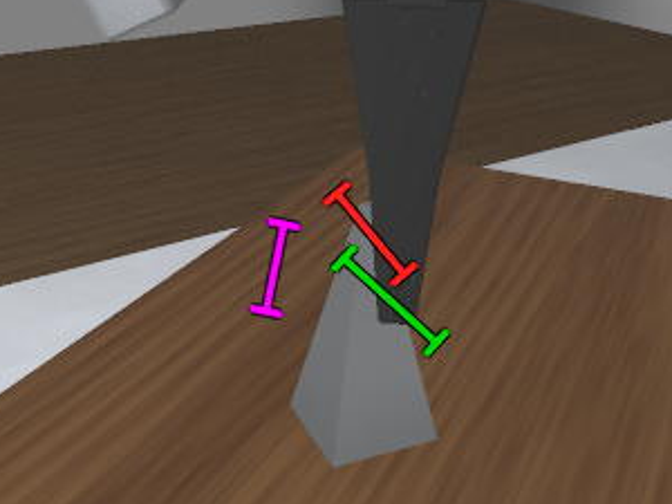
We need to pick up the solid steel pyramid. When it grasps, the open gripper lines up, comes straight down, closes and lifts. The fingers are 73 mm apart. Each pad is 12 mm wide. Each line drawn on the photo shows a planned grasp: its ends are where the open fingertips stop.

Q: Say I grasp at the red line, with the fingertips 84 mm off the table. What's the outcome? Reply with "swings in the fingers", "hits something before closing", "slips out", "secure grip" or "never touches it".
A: secure grip
